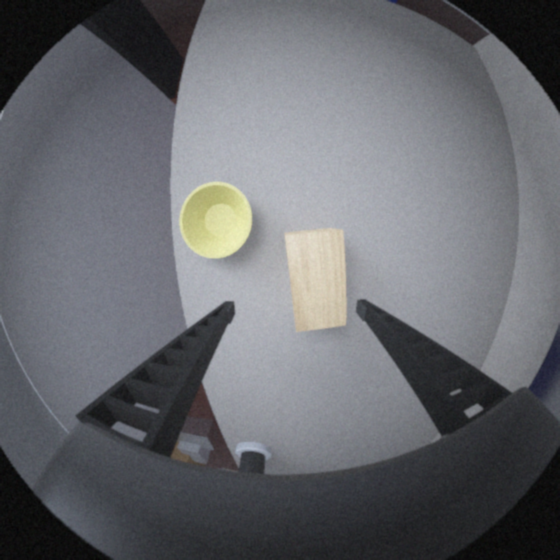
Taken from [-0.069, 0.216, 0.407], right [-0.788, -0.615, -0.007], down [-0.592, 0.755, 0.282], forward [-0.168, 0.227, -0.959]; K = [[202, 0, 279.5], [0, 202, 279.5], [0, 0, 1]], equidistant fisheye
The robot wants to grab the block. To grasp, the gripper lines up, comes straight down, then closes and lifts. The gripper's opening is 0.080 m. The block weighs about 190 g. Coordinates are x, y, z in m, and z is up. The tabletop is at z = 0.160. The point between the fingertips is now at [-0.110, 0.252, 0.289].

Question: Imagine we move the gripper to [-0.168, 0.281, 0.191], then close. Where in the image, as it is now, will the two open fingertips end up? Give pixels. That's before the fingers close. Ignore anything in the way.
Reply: [279, 318] and [344, 317]

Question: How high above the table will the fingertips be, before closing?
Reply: 0.031 m

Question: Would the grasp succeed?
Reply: Yes

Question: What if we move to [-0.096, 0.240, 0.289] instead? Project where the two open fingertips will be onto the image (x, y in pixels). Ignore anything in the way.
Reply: [227, 281] and [353, 280]

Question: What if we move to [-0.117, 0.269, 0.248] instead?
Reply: [241, 307] and [333, 306]

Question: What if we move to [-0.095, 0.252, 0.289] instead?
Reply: [216, 294] and [341, 293]

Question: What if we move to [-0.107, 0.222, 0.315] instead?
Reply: [253, 283] and [403, 281]
